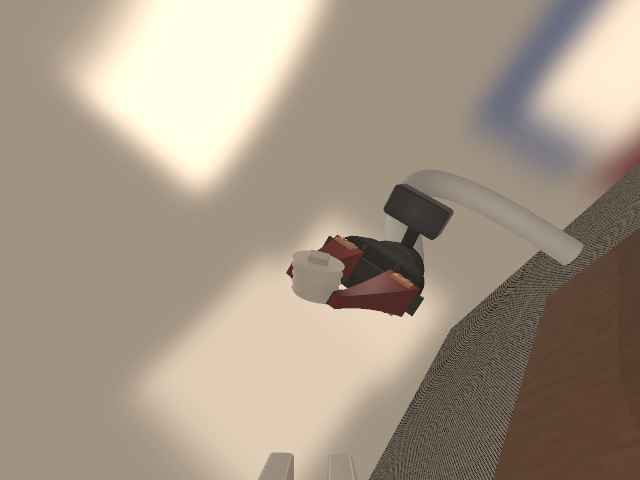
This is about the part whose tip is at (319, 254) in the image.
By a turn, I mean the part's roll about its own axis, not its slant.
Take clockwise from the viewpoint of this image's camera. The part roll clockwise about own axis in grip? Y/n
no
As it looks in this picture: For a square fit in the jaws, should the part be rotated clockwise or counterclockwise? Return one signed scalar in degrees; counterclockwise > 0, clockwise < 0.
-25
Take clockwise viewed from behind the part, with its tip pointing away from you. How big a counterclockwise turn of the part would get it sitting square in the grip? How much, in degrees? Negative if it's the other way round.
25
